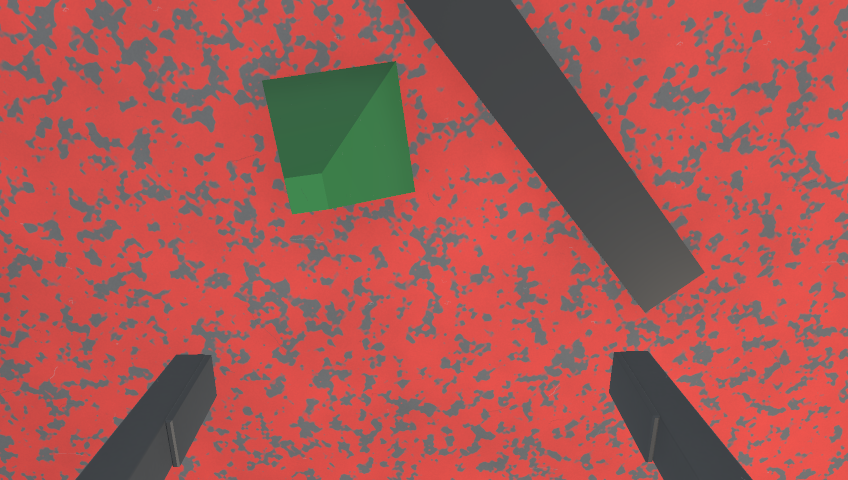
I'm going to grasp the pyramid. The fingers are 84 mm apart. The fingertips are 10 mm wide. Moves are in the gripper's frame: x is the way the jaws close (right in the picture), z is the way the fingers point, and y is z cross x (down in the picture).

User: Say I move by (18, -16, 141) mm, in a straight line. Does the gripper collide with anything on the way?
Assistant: Yes
